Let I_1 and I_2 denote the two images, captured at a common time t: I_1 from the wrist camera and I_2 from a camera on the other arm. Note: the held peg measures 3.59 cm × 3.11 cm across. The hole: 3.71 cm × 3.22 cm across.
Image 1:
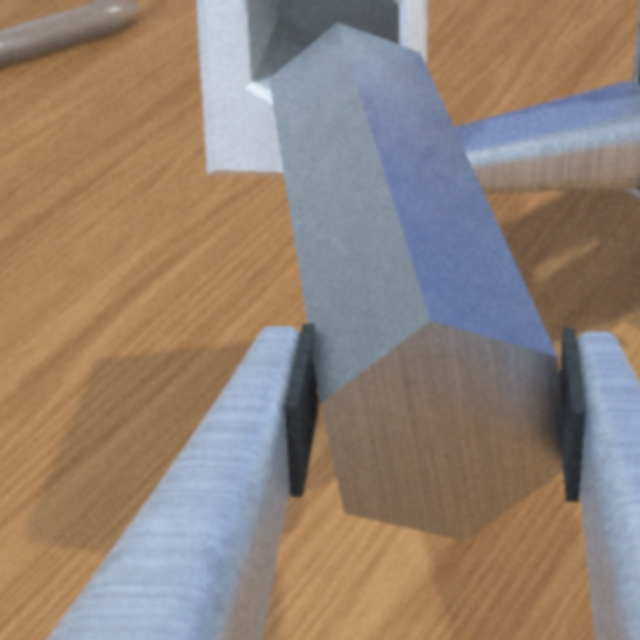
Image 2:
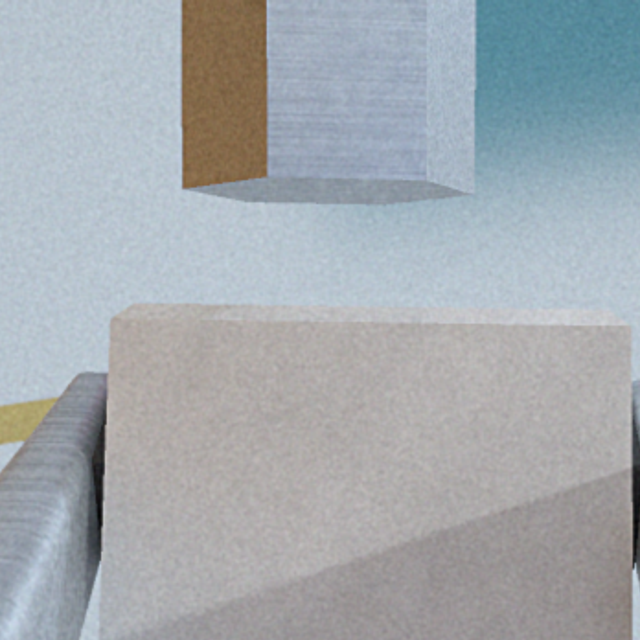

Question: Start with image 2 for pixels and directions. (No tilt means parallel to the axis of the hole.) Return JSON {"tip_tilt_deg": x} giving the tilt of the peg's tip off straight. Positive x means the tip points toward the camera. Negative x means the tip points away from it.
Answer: {"tip_tilt_deg": -10.2}

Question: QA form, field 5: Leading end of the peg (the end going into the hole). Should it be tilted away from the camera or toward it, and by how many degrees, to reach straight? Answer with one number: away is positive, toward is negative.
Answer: -10.2°

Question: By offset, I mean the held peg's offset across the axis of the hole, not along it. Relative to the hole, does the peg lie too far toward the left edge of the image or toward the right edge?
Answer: It lies too far toward the left edge.

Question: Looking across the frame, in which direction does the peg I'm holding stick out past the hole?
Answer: To the left.

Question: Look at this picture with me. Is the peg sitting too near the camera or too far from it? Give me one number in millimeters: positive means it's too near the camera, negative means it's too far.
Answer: +7.1 mm
